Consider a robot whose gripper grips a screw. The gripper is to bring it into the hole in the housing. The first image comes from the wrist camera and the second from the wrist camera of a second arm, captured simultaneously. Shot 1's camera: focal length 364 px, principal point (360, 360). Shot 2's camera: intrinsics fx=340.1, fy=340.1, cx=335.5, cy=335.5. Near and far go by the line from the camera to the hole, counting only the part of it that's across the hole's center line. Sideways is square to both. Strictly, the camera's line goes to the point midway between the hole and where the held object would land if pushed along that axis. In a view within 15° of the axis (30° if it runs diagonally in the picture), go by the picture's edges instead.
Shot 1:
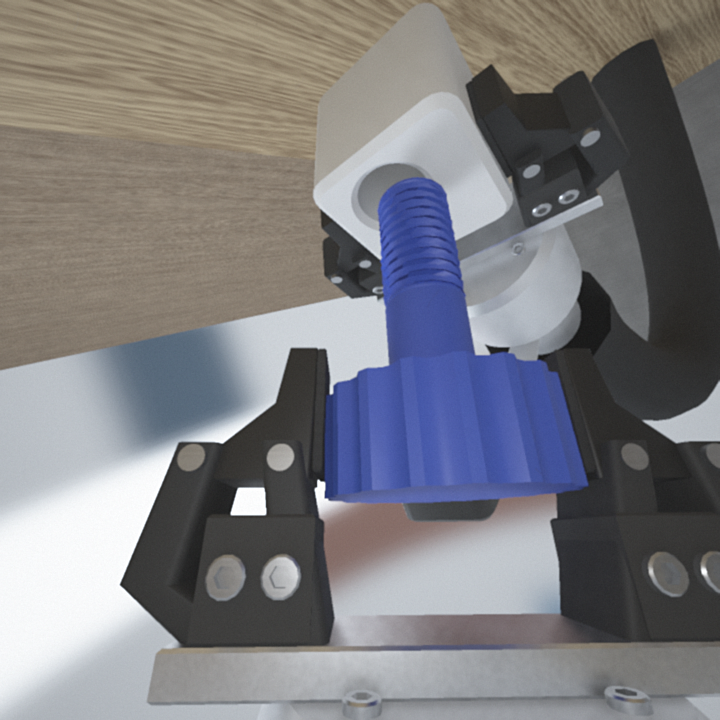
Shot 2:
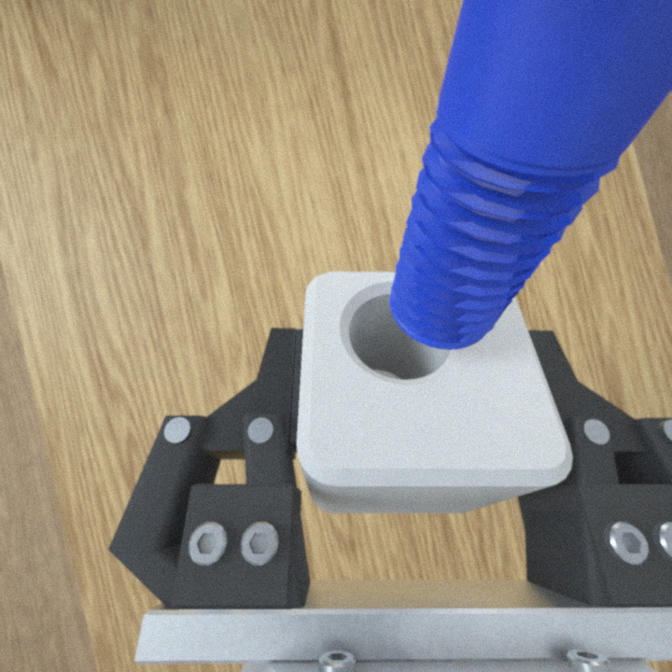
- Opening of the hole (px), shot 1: (393, 200)
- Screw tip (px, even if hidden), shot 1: (412, 205)
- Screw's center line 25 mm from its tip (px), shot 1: (421, 278)
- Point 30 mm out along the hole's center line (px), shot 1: (399, 281)
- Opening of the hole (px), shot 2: (401, 327)
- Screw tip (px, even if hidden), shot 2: (439, 307)
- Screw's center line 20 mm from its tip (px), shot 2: (479, 221)
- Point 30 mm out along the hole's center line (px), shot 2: (442, 199)
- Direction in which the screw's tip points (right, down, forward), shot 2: [-0.02, 0.52, 0.85]
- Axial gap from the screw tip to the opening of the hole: 0.0067 m
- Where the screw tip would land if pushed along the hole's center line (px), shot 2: (430, 327)
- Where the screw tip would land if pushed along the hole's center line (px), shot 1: (410, 188)

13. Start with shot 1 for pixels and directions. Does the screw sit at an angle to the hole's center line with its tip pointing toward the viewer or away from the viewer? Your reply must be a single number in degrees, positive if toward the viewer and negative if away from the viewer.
1

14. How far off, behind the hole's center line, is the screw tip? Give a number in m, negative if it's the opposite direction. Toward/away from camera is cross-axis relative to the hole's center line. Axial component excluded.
-0.0032

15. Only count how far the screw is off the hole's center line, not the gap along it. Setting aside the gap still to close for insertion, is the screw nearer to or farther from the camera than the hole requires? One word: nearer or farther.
nearer

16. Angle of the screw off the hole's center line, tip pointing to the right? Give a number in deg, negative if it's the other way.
-1

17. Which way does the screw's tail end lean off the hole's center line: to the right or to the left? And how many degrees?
Right, 1°
